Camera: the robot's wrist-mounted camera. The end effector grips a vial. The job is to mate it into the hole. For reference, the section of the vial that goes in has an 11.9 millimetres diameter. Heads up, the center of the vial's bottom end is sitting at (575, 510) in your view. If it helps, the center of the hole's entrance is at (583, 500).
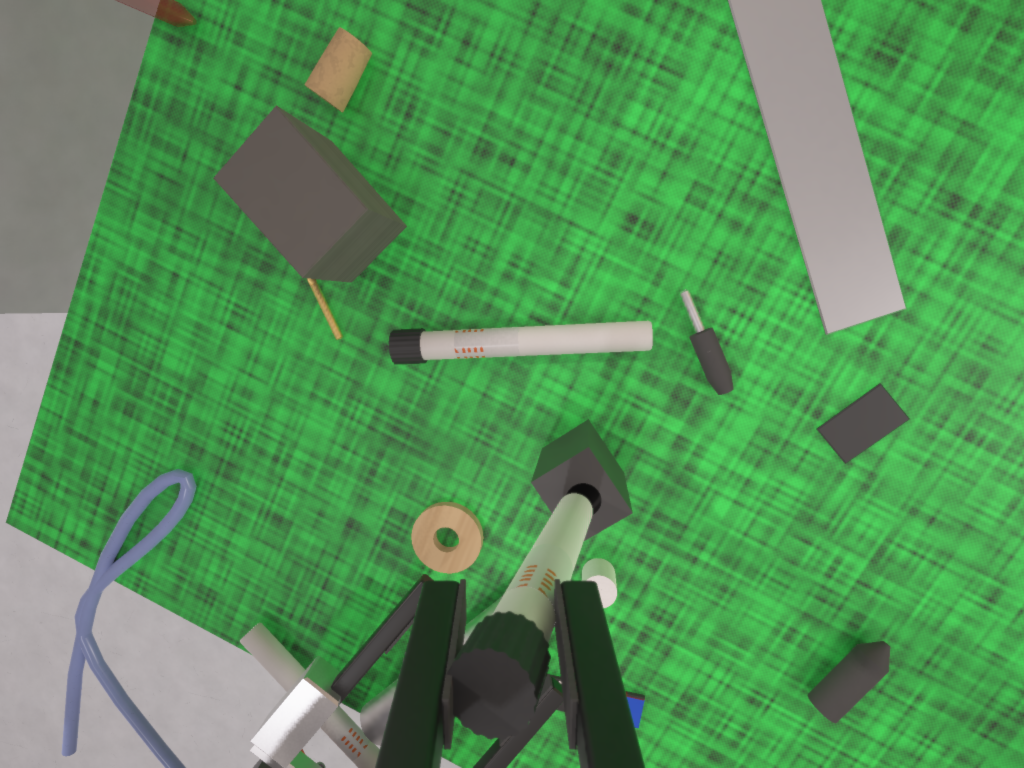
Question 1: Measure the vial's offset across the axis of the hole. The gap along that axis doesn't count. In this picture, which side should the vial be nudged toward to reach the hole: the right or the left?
It should be nudged toward the right.
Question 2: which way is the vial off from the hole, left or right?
left
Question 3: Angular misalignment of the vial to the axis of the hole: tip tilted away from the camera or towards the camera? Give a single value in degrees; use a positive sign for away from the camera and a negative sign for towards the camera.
4
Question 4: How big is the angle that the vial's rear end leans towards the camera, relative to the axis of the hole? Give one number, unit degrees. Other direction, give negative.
4
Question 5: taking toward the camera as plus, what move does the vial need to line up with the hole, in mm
+1 mm
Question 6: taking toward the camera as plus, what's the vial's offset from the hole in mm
-1 mm
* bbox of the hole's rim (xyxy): [565, 483, 601, 517]
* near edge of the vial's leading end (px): (576, 494)
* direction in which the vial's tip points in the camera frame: [0.24, -0.08, 0.97]
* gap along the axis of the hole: 7 mm
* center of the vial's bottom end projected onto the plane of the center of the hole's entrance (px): (575, 503)
